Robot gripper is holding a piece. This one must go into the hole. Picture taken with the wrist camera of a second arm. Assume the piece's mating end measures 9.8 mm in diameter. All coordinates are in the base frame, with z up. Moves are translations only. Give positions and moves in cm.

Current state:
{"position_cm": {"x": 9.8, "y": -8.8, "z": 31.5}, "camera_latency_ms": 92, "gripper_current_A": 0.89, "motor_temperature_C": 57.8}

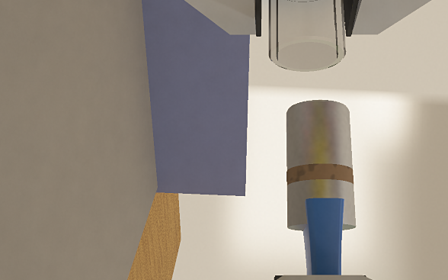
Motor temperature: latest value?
57.8 C
